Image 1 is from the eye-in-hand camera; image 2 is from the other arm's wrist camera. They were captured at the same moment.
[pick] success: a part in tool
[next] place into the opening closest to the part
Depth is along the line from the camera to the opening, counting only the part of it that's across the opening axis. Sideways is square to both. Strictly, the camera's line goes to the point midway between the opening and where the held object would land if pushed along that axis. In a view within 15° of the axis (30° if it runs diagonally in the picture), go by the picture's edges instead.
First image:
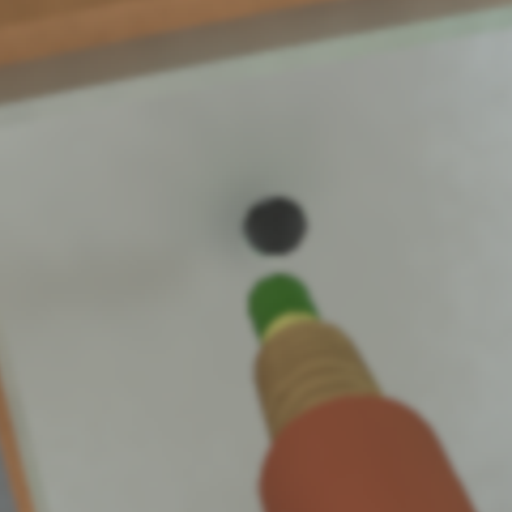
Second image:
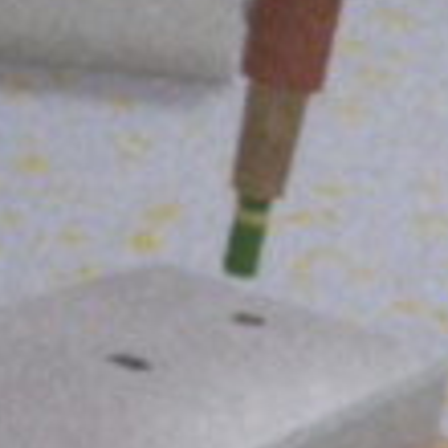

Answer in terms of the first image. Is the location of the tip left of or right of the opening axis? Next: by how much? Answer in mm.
Left, 1.5 mm
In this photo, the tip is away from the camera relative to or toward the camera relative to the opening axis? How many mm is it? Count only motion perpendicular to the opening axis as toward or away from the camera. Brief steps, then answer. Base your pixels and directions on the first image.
The first image: tip at (277, 301), opening at (275, 227)
The second image: tip at (238, 272), opening at (248, 319)
Let g be the gap along the axis, d the offset away from the first image's camera, and s the offset to the right in the first image
s ≈ -1.5 mm
In the first image it looks 5.0 mm out along the axis: 0.39 g + 0.92 d + 0.01 s = 5.0
In the second image it looks 5.6 mm out along the axis: 0.96 g - 0.28 d - 0.09 s = 5.6
Solving: g = 6.5 mm, d = 2.7 mm
So: Away, 2.7 mm
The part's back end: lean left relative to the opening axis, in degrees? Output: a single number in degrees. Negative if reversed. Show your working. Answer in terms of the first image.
Tip at (277, 301)
20 mm back along its center line: (333, 434)
If it were straight, that would be at (320, 438)
The difference has a component of 13.6 px right
At about 16.76 px/mm, that's 13.6 / 16.76 = 0.8 mm
Its back end leans asin(0.8 / 20) = 2° that way, so its tip points left
So: -2
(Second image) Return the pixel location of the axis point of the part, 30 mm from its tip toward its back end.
(288, 44)
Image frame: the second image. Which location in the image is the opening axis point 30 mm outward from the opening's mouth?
(289, 94)
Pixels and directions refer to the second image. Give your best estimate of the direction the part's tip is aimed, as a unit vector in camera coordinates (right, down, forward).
[-0.23, 0.93, 0.29]
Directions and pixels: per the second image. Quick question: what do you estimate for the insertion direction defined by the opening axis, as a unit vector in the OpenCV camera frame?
[-0.19, 0.94, 0.28]
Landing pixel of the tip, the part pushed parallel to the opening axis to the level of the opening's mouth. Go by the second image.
(230, 320)
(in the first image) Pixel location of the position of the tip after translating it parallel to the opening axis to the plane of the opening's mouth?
(266, 265)
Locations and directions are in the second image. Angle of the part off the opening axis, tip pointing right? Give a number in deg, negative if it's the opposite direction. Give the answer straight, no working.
-2
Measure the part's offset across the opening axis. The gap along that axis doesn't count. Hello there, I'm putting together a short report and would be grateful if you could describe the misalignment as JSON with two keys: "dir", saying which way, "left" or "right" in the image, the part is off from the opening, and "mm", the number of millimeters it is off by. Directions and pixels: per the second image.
{"dir": "left", "mm": 2.3}
